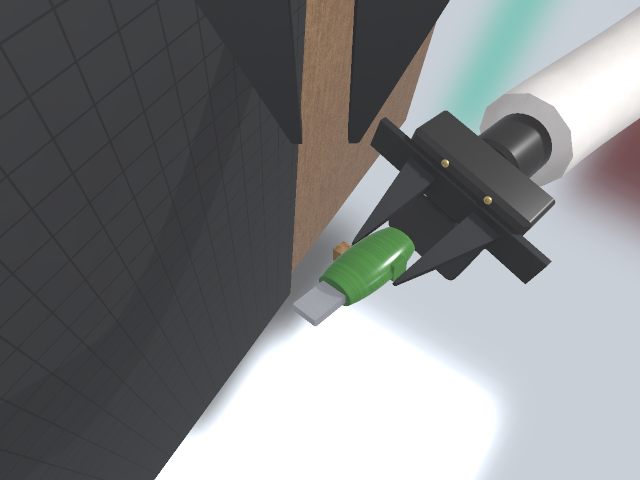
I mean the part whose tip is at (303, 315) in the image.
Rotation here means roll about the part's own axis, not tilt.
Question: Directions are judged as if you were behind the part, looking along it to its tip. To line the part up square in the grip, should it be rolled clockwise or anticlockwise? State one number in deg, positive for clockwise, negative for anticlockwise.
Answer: -21
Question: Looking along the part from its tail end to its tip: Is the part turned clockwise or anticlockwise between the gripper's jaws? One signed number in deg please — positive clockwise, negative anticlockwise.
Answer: 21
